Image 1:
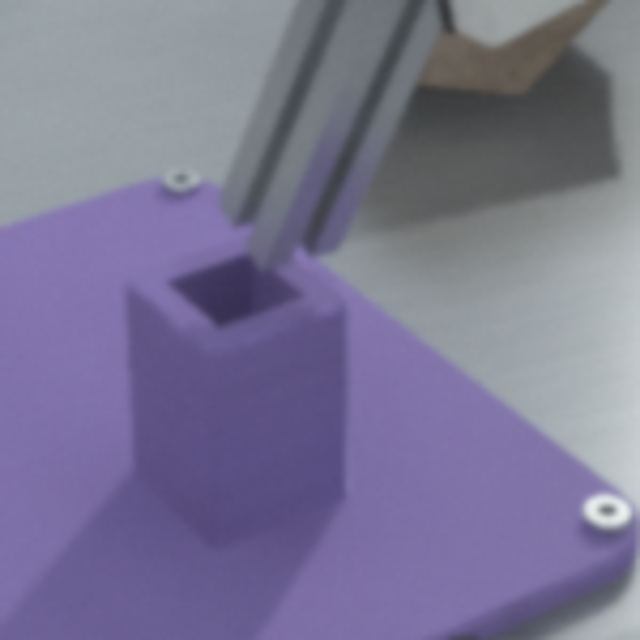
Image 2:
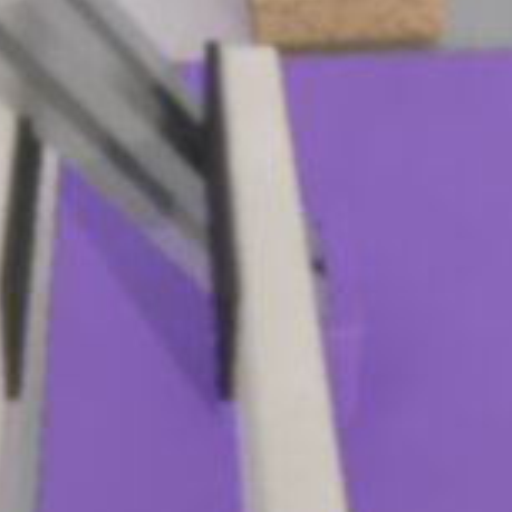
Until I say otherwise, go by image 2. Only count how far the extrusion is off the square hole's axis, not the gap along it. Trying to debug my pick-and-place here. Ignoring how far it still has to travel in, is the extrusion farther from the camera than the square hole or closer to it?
Closer
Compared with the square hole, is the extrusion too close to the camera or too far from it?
Too close
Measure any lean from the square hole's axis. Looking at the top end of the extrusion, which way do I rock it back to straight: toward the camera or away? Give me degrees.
Away from the camera, 8°
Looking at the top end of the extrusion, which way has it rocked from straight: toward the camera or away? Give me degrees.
Toward the camera, 8°
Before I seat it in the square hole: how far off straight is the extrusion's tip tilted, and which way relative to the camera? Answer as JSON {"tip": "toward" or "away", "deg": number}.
{"tip": "away", "deg": 8}
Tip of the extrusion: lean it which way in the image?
Left
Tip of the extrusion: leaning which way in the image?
Right
